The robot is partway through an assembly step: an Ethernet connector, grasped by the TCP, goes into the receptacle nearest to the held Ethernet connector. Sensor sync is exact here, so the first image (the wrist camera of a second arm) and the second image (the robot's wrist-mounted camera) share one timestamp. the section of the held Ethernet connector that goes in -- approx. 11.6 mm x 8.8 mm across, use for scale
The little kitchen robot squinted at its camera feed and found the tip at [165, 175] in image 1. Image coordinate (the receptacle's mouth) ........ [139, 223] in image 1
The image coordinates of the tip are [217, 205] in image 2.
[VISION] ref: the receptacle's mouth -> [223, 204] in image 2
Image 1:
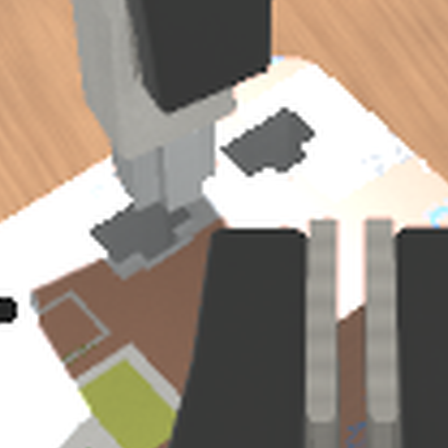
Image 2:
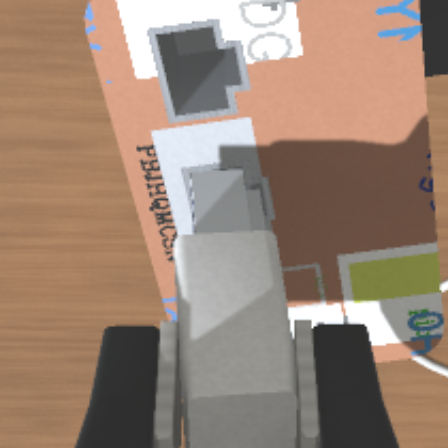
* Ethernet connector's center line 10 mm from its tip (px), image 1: [162, 129]
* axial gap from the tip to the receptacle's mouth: 6.3 mm
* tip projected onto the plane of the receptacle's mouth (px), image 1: [169, 205]
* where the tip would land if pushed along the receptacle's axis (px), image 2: [217, 176]
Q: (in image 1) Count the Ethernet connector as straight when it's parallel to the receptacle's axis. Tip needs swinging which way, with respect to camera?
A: Toward the camera.
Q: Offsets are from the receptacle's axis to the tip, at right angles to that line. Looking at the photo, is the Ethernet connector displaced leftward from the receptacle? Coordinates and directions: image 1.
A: No
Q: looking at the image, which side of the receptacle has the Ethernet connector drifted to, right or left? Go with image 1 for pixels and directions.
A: right
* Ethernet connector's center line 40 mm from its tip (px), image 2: [242, 436]
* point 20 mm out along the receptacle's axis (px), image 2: [222, 303]
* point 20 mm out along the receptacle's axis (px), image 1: [124, 125]
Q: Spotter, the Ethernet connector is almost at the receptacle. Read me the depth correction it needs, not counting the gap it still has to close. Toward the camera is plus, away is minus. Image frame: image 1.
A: +2.3 mm
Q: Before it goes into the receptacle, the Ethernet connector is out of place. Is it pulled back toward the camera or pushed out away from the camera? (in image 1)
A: Pushed out
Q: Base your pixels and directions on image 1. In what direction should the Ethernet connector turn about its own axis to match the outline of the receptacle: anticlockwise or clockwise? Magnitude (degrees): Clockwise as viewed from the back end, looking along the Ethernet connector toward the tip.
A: anticlockwise, 9°
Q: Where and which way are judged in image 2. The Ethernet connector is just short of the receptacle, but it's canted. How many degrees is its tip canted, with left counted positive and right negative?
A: +4°
